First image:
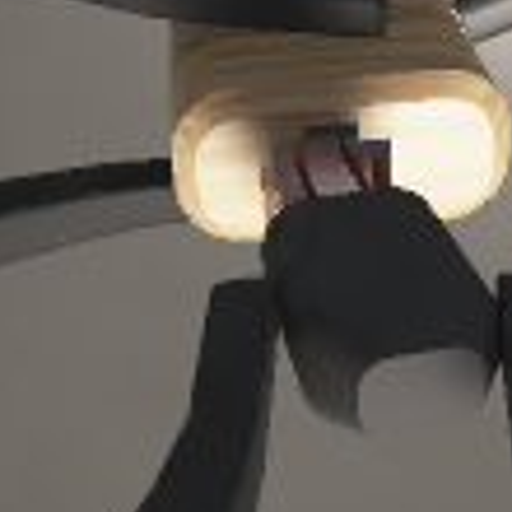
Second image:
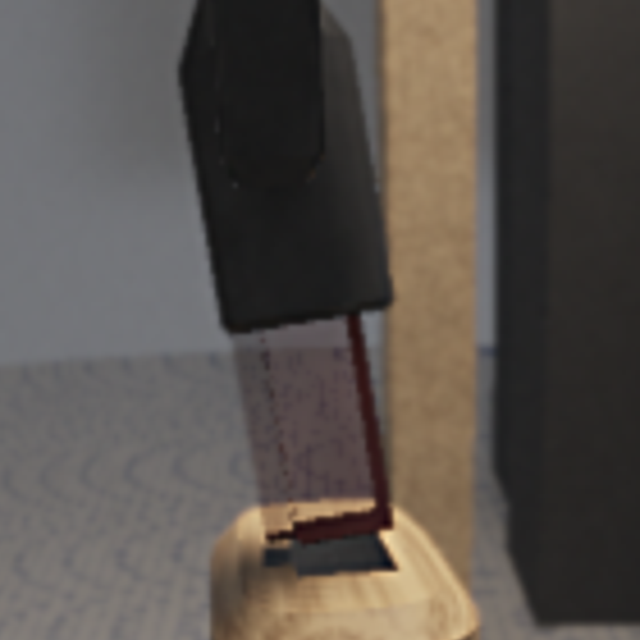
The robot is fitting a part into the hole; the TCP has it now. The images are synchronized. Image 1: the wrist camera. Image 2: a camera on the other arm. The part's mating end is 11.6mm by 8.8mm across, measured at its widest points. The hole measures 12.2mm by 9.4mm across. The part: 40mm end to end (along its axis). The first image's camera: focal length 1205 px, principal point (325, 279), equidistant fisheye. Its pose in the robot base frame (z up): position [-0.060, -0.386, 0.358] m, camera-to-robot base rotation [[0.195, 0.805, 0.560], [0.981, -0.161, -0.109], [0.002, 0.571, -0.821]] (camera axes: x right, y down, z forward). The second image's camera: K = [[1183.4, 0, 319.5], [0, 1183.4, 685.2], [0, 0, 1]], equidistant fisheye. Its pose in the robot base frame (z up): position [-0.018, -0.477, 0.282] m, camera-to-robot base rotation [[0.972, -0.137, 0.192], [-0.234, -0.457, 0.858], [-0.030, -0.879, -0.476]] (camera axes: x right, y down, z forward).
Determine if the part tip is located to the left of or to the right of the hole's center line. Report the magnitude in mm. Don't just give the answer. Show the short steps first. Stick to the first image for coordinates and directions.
Leading end at (317, 186), hole at (332, 174)
Gap along the axis ≈ 2.5 mm
Pushed straight in, it lands at (314, 175)
Its miss has a component of 17.8 px to the left
Scale that way ≈ 9.59 px/mm
Offset = 17.8 / 9.59 = 1.9 mm
Answer: 1.9 mm left

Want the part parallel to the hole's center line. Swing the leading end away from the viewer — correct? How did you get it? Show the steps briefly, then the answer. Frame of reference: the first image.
Leading end at (317, 186)
30 mm back along its center line: (390, 329)
If it were straight, that would be at (358, 367)
The difference has a component of 26.7 px toward the viewer
At about 9.62 px/mm, that's 26.7 / 9.62 = 2.8 mm
Its rear end leans asin(2.8 / 30) = 5° that way, so its leading end points away from the viewer
Answer: no

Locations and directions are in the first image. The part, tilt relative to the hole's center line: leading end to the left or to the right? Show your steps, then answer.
Leading end at (317, 186)
30 mm back along its center line: (390, 329)
If it were straight, that would be at (358, 367)
The difference has a component of 39.3 px to the right
At about 12.29 px/mm, that's 39.3 / 12.29 = 3.2 mm
Its rear end leans asin(3.2 / 30) = 6° that way, so its leading end points to the left
Answer: left

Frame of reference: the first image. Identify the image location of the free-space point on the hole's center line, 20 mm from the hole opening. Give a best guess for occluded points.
(360, 280)

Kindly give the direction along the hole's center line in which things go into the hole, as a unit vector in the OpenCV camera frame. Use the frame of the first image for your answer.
[-0.12, -0.56, 0.82]

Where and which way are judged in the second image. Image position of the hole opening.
(340, 551)

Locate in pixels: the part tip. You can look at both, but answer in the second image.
(340, 525)

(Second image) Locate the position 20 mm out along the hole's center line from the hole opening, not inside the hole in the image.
(328, 283)

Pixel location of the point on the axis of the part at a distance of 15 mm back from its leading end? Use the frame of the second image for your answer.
(306, 321)

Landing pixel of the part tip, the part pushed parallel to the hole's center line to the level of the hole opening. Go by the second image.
(341, 558)
